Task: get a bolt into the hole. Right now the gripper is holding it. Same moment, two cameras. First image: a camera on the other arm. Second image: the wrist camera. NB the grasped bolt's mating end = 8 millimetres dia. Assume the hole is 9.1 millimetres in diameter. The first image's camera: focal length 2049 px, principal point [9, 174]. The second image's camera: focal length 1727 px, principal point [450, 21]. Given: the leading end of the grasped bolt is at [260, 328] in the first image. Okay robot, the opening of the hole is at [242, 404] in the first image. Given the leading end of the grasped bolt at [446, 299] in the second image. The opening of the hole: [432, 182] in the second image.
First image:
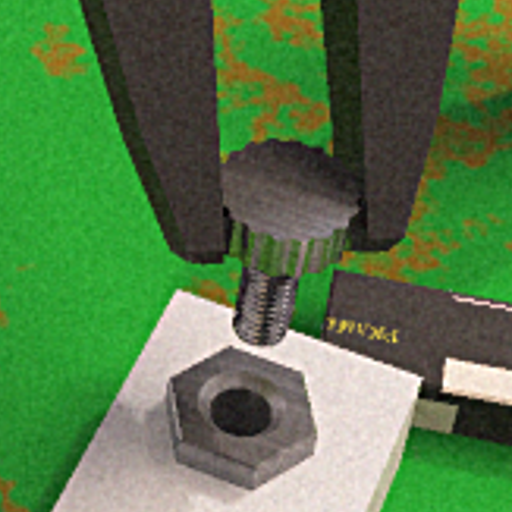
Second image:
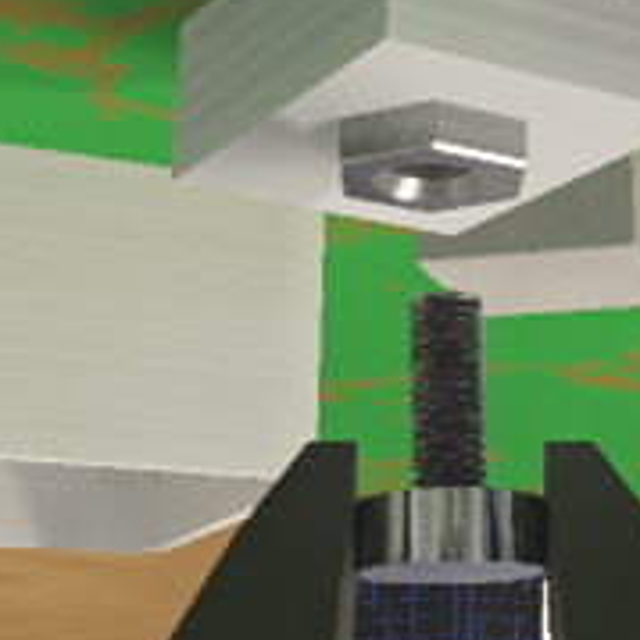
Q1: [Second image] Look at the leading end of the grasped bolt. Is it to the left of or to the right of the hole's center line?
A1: right
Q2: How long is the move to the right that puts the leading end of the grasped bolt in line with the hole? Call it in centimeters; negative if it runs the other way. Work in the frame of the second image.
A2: -0.15
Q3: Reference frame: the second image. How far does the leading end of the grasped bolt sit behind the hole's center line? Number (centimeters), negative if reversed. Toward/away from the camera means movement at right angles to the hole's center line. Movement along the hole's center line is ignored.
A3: -0.24
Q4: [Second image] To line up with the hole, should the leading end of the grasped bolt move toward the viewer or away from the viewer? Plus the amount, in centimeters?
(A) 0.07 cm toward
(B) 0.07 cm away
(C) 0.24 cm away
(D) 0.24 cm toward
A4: C
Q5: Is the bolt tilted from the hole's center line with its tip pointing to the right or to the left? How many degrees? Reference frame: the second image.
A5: left, 1°
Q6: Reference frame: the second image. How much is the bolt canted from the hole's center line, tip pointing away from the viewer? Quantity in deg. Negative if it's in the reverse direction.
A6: 0
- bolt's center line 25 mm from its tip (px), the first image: [285, 201]
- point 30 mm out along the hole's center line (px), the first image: [266, 261]
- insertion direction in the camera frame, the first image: [-0.03, 0.71, 0.70]
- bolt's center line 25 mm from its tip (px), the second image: [450, 547]
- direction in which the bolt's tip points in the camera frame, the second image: [-0.02, -0.91, 0.41]
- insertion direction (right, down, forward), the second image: [0.00, -0.91, 0.41]
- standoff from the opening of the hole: 1.37 cm
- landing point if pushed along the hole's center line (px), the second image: [446, 175]
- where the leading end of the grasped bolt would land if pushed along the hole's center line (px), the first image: [249, 390]
